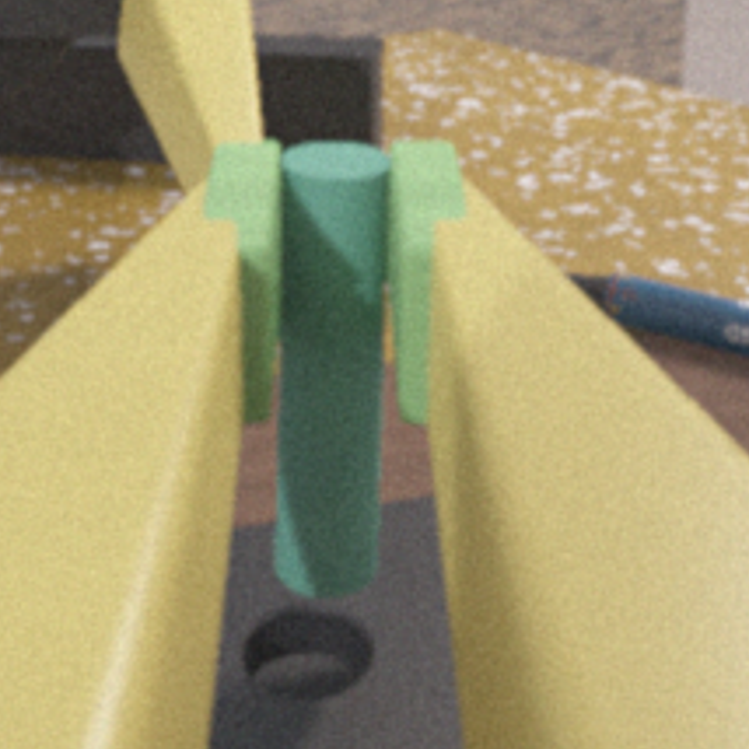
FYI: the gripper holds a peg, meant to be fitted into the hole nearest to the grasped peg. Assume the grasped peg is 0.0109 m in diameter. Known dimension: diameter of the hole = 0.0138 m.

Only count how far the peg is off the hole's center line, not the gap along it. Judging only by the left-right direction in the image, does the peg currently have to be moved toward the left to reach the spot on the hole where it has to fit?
Yes

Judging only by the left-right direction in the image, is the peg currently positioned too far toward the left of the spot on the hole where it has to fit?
No
